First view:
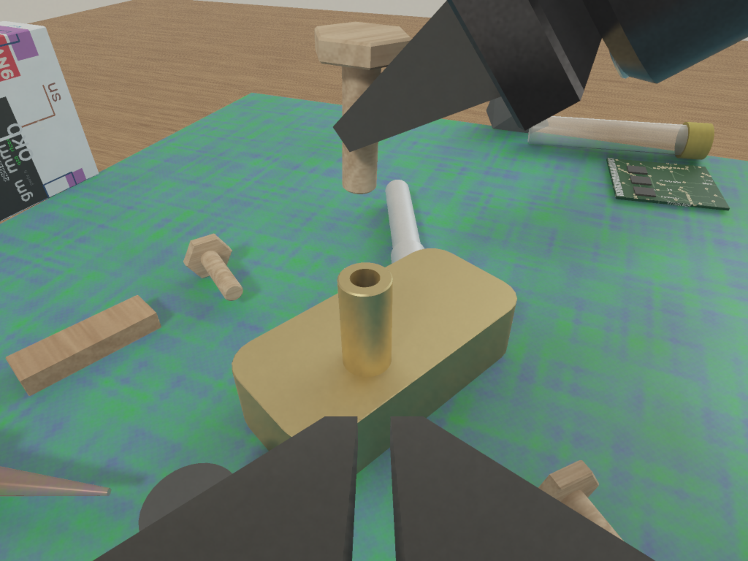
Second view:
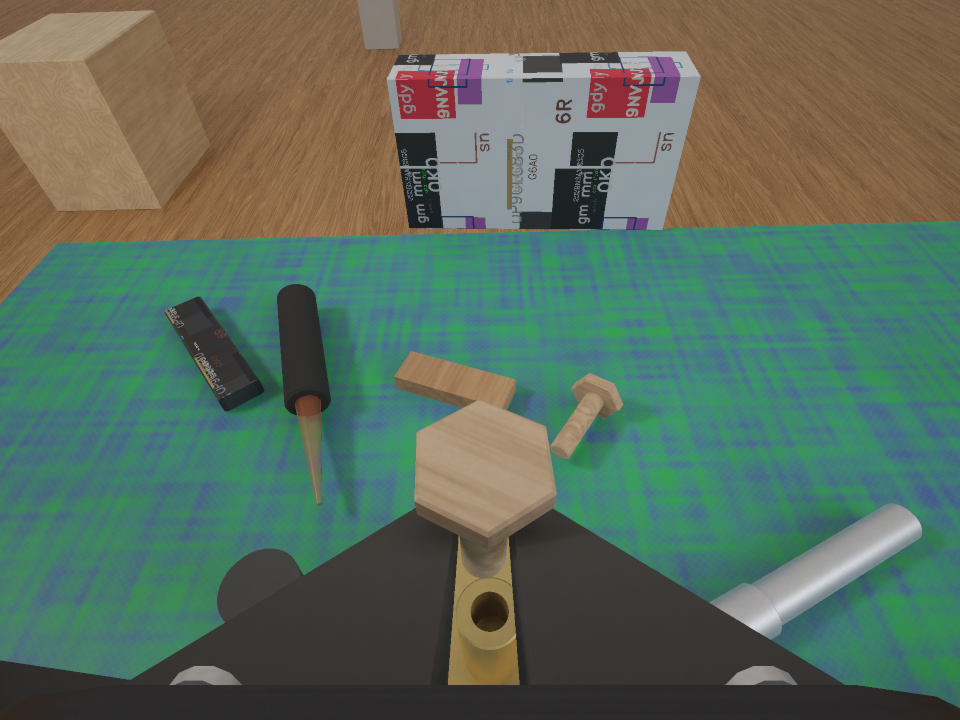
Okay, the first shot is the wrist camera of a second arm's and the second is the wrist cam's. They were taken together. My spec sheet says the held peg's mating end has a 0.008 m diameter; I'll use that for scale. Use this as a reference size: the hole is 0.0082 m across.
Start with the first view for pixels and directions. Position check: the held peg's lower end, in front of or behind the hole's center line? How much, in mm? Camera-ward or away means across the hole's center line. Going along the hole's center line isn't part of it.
0 mm
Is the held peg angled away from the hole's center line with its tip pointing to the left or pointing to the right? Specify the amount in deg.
2.5° left
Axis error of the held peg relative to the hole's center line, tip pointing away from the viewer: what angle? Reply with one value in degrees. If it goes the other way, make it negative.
-0.6
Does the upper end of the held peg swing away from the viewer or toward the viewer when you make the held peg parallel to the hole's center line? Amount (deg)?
0.6° toward
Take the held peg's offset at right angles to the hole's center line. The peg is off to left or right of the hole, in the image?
Left
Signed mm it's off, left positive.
1 mm
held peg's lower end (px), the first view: (359,187)
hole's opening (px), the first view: (365,277)
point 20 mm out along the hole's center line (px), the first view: (363,212)
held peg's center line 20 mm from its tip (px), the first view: (361,101)
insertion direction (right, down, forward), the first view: [0.01, 0.79, 0.61]
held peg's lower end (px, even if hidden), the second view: (483,556)
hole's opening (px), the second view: (489,611)
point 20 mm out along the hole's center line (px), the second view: (487,574)
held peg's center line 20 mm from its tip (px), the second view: (483,506)
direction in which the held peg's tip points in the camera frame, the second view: [0.00, 0.66, 0.76]
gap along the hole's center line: 27 mm
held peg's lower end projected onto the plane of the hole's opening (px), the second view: (487,608)
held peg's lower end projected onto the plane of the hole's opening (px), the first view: (362,278)
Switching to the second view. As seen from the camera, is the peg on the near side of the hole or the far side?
far
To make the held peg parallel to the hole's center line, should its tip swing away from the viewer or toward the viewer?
toward
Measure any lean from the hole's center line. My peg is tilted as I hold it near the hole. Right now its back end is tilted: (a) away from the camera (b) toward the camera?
b
